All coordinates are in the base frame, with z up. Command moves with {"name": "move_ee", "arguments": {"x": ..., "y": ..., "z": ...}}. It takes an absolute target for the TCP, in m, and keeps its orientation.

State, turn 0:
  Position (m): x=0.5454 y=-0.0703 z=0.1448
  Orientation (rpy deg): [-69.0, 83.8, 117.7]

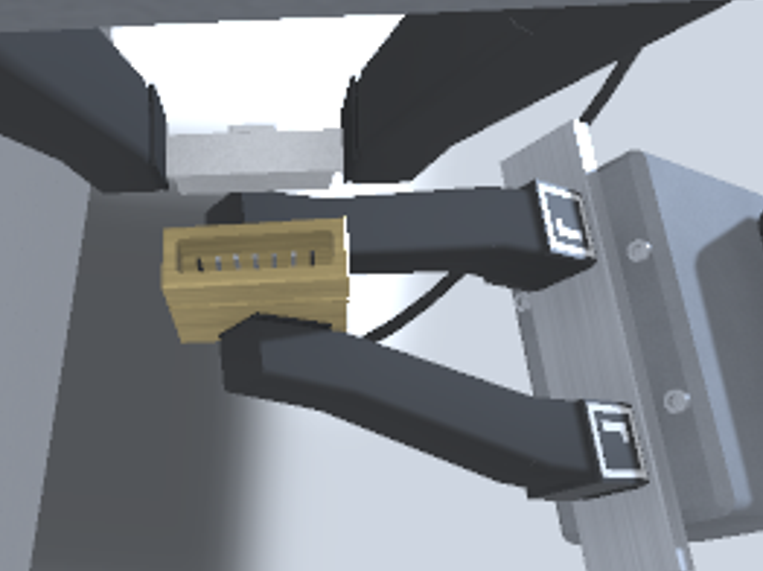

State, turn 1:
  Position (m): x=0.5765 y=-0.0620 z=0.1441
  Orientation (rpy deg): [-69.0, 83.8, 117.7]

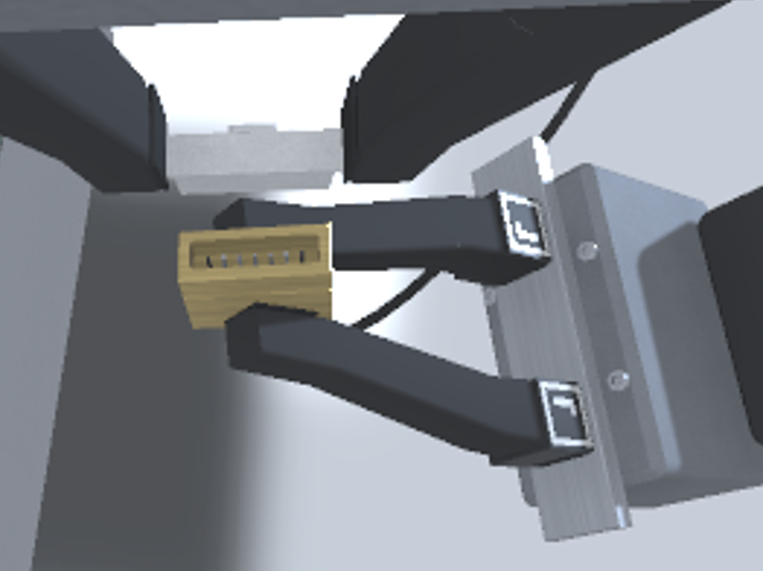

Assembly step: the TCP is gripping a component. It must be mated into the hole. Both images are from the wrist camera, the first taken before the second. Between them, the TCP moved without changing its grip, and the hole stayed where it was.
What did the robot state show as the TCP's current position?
x=0.5765 y=-0.0620 z=0.1441
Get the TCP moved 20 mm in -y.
{"name": "move_ee", "arguments": {"x": 0.5765, "y": -0.0820, "z": 0.1441}}
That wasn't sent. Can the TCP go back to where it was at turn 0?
{"name": "move_ee", "arguments": {"x": 0.5454, "y": -0.0703, "z": 0.1448}}
